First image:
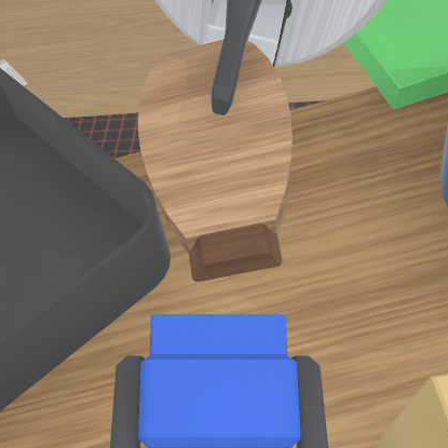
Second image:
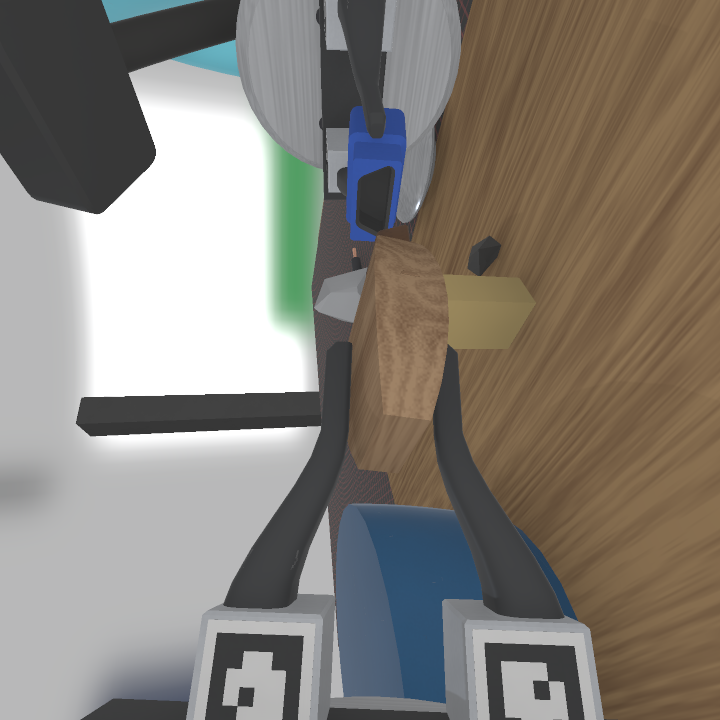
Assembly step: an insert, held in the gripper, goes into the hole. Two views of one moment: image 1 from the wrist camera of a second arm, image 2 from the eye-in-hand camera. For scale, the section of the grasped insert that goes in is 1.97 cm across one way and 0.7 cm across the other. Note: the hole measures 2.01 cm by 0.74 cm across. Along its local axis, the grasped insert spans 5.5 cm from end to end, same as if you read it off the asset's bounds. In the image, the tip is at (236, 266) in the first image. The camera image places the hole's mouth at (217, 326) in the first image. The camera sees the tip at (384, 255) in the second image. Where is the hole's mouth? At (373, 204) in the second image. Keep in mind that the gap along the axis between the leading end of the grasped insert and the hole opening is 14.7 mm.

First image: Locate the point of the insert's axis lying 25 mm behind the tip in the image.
(219, 166)
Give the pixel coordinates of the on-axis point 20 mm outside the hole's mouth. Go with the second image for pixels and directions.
(373, 256)
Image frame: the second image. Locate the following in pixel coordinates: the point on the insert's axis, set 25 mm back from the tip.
(386, 323)
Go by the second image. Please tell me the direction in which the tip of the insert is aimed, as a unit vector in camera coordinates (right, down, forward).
[0.01, -0.75, 0.66]
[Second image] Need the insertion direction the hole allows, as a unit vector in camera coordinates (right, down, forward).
[0.02, -0.83, 0.55]
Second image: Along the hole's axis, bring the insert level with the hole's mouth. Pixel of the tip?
(383, 218)
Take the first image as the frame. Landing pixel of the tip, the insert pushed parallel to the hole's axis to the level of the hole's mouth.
(237, 332)
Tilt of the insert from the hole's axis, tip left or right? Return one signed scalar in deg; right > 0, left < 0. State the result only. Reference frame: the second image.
-1
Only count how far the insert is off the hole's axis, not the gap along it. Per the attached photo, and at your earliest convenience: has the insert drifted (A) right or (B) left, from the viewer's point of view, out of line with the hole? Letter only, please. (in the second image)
A
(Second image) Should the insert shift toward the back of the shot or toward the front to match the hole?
Toward the front
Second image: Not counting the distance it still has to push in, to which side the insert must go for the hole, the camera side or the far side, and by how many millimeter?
To the camera side, 4 mm.
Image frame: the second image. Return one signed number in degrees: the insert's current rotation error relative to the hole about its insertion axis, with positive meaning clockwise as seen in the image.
9
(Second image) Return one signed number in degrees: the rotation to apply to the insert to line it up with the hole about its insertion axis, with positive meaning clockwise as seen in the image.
-9
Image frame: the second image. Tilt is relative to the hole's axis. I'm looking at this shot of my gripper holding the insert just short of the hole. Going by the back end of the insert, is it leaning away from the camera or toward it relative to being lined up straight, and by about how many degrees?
Toward the camera, 7°
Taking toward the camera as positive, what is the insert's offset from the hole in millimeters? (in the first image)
-3 mm
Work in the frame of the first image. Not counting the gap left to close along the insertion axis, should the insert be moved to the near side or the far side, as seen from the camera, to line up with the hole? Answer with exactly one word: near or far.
near
